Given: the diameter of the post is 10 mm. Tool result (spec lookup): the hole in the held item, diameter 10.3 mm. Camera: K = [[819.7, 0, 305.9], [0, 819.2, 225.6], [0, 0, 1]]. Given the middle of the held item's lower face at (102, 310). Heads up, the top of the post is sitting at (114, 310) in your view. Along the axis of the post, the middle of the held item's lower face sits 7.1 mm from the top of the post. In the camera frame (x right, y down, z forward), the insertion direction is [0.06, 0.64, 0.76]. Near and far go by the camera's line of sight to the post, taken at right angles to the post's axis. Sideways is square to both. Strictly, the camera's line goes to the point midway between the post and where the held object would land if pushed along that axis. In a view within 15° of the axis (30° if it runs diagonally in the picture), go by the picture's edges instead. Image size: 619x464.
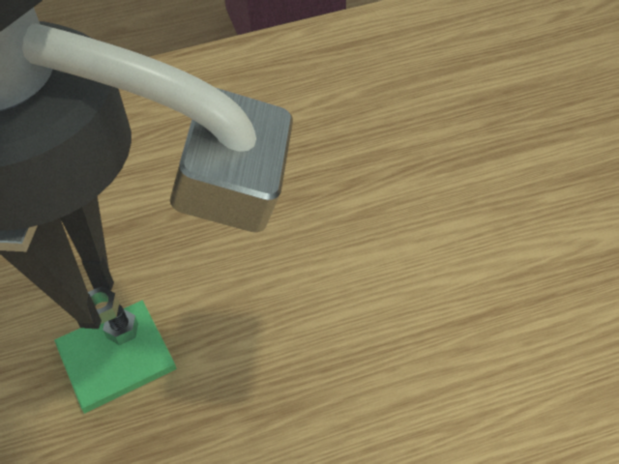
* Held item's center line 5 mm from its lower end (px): (100, 304)
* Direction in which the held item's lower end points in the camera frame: [0.07, 0.64, 0.77]
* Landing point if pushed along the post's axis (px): (106, 317)
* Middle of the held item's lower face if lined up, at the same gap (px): (110, 303)

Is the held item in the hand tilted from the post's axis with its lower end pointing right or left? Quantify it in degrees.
1° right

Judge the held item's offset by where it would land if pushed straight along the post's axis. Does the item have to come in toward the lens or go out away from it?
out

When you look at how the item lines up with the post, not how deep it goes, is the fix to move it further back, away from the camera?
Yes
